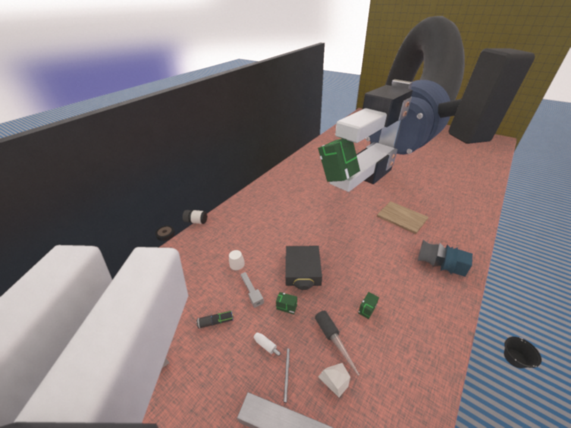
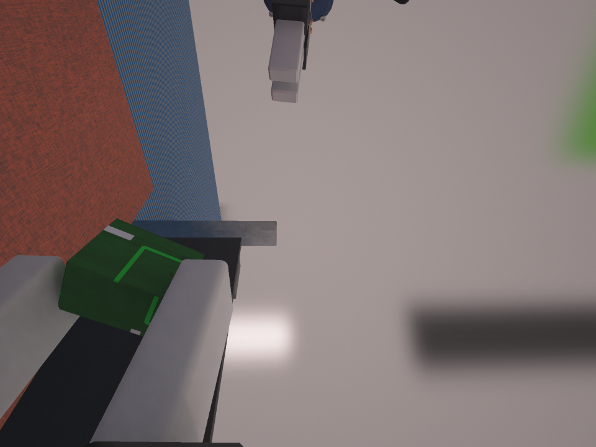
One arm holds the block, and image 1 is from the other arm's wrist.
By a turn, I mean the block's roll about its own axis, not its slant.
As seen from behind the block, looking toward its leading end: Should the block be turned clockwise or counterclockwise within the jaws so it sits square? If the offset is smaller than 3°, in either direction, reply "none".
Counterclockwise
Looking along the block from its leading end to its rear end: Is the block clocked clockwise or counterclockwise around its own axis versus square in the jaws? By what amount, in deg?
26° counterclockwise
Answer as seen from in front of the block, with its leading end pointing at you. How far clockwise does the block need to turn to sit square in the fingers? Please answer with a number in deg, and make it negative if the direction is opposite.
26
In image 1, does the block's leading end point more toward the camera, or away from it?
Toward
